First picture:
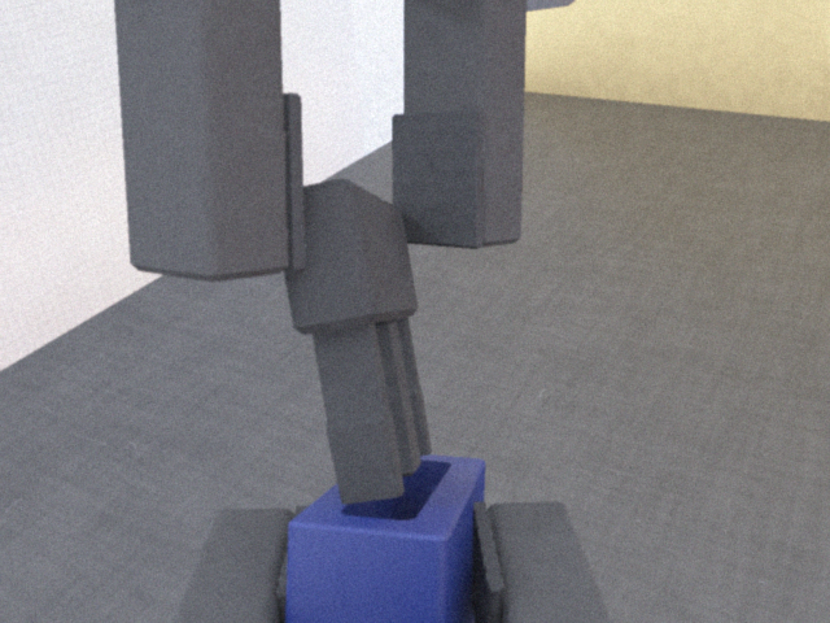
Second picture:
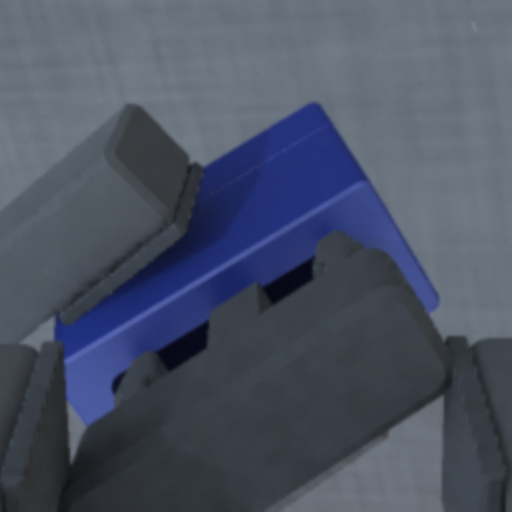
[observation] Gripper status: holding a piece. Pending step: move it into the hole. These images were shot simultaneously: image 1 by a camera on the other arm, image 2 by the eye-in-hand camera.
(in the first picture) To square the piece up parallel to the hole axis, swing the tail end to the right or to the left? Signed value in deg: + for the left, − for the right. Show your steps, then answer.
Leading end at (391, 474)
30 mm back along its center line: (352, 251)
If it were straight, that would be at (400, 247)
The difference has a component of 47.5 px to the left
At about 7.59 px/mm, that's 47.5 / 7.59 = 6.3 mm
Its tail end leans asin(6.3 / 30) = 12° that way, so its leading end points to the right
Answer: -12
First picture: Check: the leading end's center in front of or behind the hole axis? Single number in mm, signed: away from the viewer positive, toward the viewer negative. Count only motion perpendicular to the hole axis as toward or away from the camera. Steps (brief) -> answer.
The first picture: leading end at (391, 474), hole at (403, 484)
The second picture: leading end at (251, 323), hole at (249, 338)
Let g be the gap along the axis, d the offset away from the first picture's camera, and s the offset to the right in the first picture
s ≈ -1.6 mm
In the first picture it looks 1.3 mm out along the axis: 0.97 g + 0.24 d = 1.3
In the second picture it looks 0.7 mm across the axis (right is positive): 0.88 d + 0.47 s = 0.7
Solving: g = 0.9 mm, d = 1.6 mm
Answer: 1.6
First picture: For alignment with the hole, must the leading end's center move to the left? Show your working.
Leading end at (391, 474), hole at (403, 484)
Gap along the axis ≈ 0.9 mm
Pushed straight in, it lands at (391, 481)
Its miss has a component of 11.8 px to the left
Scale that way ≈ 7.6 px/mm
Offset = 11.8 / 7.6 = 1.6 mm
Answer: no
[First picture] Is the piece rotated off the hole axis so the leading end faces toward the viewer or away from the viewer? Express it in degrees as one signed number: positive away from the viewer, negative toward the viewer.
-2
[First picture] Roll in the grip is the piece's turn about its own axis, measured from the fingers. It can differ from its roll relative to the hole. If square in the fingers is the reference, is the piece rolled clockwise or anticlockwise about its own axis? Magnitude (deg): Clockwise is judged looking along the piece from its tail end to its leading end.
32 degrees anticlockwise
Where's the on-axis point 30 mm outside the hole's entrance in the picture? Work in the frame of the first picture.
(411, 254)
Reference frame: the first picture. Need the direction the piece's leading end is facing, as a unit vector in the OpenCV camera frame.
[0.17, 0.98, 0.00]
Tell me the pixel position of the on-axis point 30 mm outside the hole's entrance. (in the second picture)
(291, 493)
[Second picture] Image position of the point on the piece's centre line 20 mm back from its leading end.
(254, 379)
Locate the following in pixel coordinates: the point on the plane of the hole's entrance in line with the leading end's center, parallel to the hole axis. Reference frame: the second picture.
(250, 319)
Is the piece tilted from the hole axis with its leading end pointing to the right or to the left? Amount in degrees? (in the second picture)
4 degrees right
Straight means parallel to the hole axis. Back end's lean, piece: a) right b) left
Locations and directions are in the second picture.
b
